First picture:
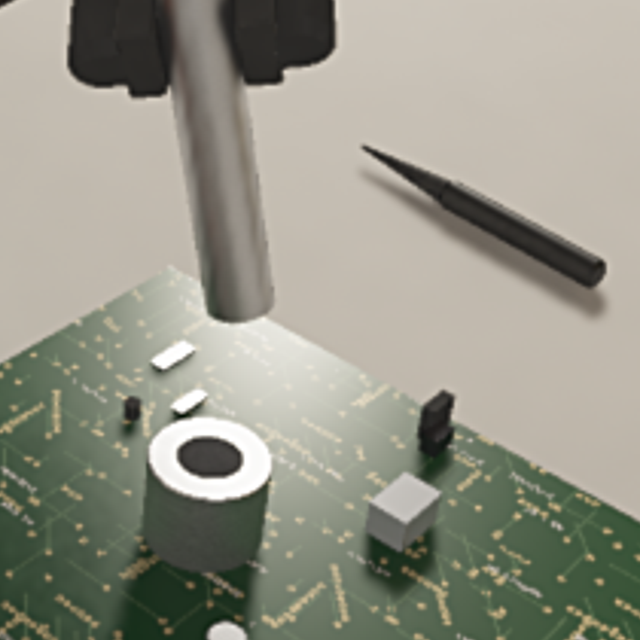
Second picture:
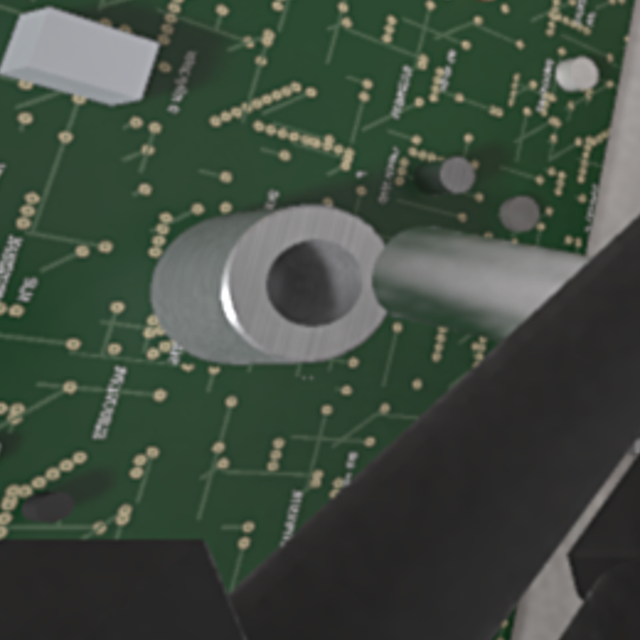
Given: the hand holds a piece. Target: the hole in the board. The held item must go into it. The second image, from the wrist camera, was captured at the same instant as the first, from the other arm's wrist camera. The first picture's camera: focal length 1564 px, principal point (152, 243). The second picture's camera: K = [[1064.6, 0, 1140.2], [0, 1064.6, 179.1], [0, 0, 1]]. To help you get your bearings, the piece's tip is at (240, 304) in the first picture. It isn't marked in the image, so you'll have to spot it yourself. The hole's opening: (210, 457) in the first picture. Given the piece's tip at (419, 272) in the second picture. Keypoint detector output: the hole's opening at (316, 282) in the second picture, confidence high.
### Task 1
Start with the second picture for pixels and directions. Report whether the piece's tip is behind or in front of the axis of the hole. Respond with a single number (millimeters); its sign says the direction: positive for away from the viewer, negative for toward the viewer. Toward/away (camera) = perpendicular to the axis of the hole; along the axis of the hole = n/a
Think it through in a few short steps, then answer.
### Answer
The second picture: leading end at (419, 272), hole at (316, 282)
The first picture: leading end at (240, 304), hole at (210, 457)
Let g be the gap along the axis, d the offset away from the second picture's camera, and s the offset downward in the second picture
s ≈ -0.4 mm
In the second picture it looks 9.6 mm out along the axis: 0.49 g + 0.87 d = 9.6
In the first picture it looks 24.2 mm out along the axis: 0.77 g - 0.6 d + 0.22 s = 24.2
Solving: g = 27.9 mm, d = -4.7 mm
Answer: -4.7
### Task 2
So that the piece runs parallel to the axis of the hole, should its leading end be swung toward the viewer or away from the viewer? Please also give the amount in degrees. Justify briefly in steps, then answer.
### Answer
Leading end at (419, 272)
10 mm back along its center line: (482, 285)
If it were straight, that would be at (477, 268)
The difference has a component of 5.9 px away from the viewer
At about 8.4 px/mm, that's 5.9 / 8.4 = 0.7 mm
Its rear end leans asin(0.7 / 10) = 4° that way, so its leading end points toward the viewer
Answer: 4° away
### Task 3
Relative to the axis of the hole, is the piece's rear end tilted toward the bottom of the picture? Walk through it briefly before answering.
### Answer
Leading end at (419, 272)
10 mm back along its center line: (482, 285)
If it were straight, that would be at (477, 268)
The difference has a component of 18.1 px toward the bottom of the picture
At about 8.76 px/mm, that's 18.1 / 8.76 = 2.1 mm
Its rear end leans asin(2.1 / 10) = 12° that way, so its leading end points toward the top of the picture
Answer: yes
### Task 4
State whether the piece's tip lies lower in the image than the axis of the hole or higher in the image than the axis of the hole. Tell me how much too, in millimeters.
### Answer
0.4 mm higher
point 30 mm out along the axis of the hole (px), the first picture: (226, 306)
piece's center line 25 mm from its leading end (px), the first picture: (219, 164)
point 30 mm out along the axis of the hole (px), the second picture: (470, 272)
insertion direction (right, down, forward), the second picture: [-0.92, 0.08, 0.38]
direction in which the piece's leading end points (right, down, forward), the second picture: [-0.94, -0.13, 0.32]
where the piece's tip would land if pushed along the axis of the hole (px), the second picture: (274, 282)
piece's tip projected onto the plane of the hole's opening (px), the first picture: (224, 441)
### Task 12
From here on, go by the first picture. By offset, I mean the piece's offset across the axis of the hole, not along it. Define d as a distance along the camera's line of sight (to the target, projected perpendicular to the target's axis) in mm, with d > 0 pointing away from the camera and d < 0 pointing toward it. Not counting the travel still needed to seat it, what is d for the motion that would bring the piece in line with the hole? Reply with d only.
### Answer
-4.4
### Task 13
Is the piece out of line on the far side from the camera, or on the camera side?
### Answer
On the far side from the camera, 4.4 mm.
